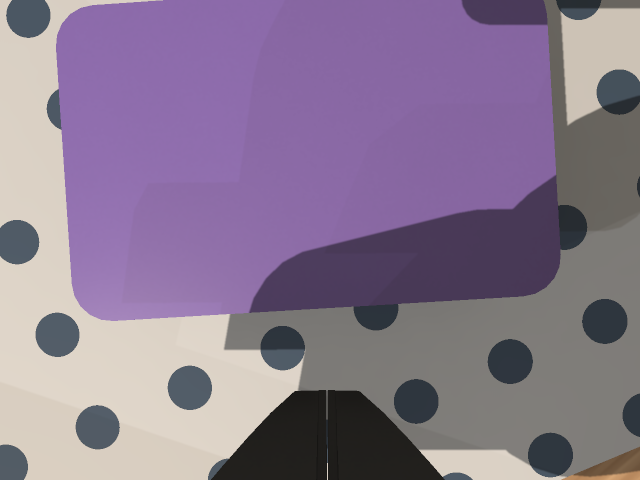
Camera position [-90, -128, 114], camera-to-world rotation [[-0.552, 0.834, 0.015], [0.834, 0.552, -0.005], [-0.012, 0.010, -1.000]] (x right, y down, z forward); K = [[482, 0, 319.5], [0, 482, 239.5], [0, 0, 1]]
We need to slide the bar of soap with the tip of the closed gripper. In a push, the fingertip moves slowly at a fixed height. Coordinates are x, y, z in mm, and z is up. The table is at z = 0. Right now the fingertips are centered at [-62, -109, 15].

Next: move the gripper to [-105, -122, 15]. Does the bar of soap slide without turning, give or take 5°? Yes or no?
No
